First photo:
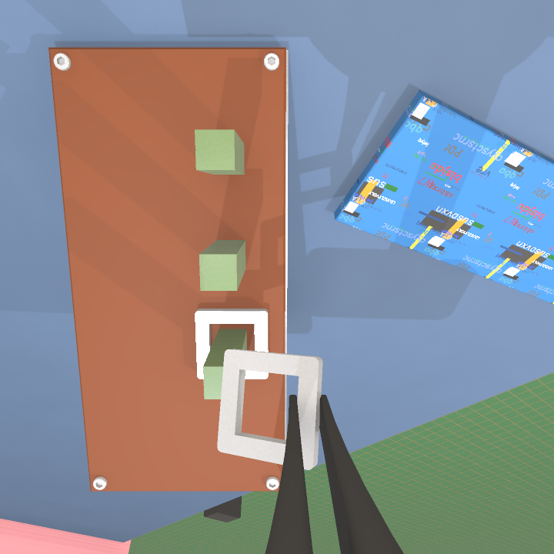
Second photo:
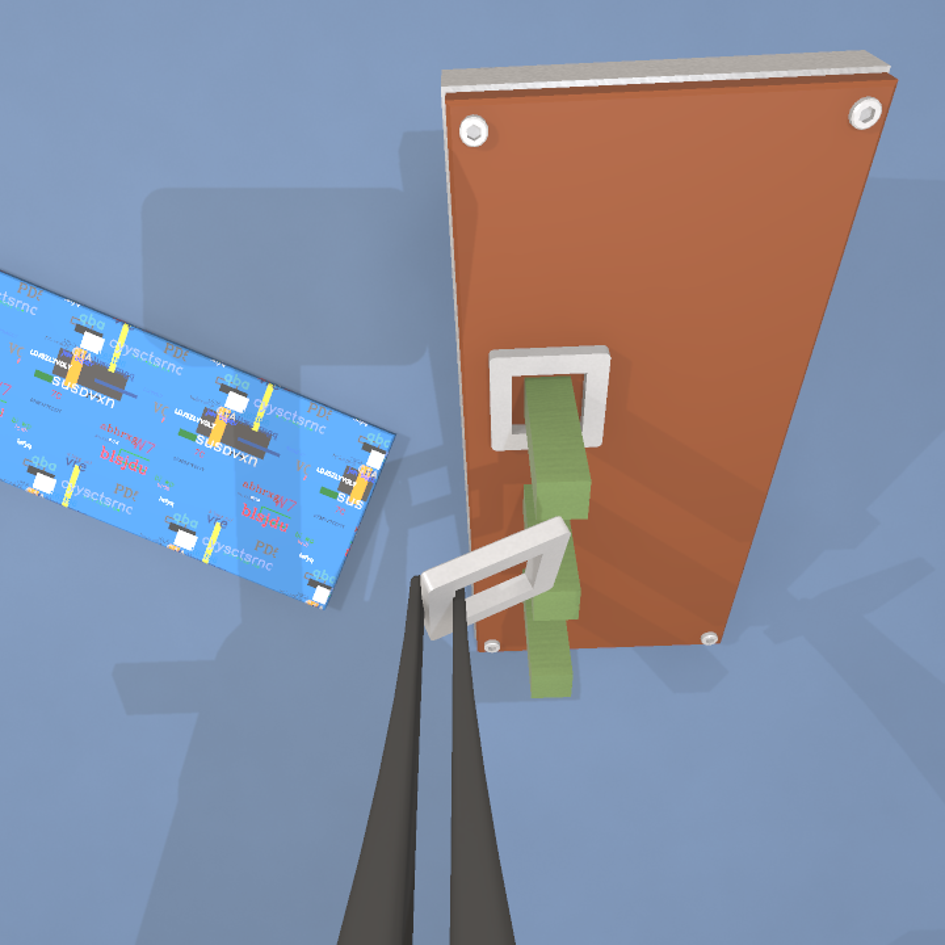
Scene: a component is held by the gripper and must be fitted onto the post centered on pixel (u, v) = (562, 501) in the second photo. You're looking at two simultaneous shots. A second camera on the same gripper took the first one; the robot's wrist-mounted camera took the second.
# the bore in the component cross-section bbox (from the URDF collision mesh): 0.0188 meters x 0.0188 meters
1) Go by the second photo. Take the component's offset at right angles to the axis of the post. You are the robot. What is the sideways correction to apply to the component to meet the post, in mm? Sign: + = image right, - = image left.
+17 mm

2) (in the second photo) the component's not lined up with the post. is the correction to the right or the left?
to the right

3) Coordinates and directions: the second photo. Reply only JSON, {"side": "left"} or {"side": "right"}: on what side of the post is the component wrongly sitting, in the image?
{"side": "left"}

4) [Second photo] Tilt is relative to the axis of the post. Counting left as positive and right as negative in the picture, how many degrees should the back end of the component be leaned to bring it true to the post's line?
22°

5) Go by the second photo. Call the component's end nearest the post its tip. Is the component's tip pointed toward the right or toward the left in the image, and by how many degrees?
Toward the left, 22°

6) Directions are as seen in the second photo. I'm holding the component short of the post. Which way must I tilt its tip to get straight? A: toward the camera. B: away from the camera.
B

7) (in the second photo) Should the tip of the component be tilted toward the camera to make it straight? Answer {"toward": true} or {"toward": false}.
{"toward": false}

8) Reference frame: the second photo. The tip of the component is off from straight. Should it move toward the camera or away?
away
